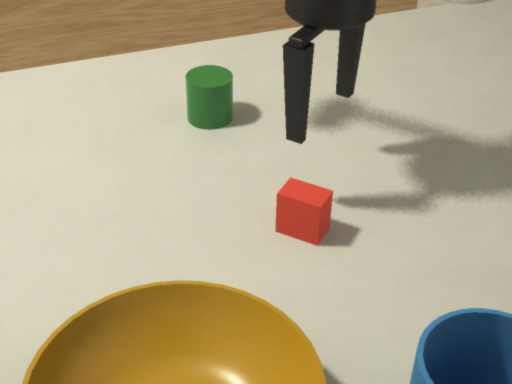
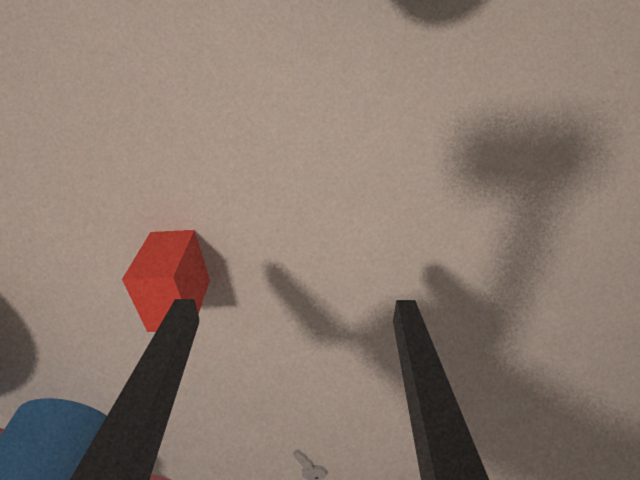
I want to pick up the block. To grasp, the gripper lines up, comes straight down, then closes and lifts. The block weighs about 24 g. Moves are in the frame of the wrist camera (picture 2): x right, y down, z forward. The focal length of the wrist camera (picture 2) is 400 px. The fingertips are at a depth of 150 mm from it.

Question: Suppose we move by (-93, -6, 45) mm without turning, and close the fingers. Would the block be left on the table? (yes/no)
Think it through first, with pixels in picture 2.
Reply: Open fingertips: (34, 280) and (186, 281)
Their height above the table: 19 mm
Way in: a finger hits the block at (181, 296).
Answer: yes
